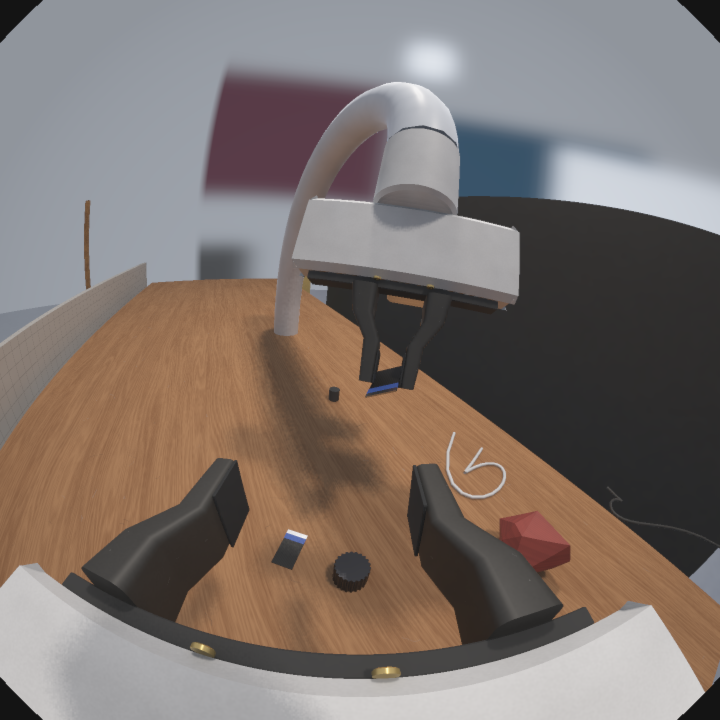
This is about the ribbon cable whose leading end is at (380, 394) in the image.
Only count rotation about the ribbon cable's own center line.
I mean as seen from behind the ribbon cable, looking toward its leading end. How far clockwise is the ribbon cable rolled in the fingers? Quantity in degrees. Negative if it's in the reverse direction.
26.6
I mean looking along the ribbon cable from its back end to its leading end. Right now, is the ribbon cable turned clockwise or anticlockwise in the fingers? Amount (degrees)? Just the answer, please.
clockwise, 26.6°
